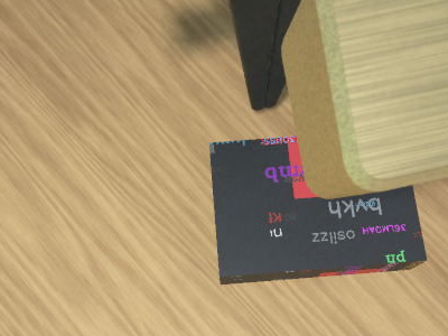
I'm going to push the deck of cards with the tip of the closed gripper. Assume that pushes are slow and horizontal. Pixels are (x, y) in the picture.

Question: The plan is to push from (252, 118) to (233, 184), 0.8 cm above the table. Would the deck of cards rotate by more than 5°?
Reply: Yes
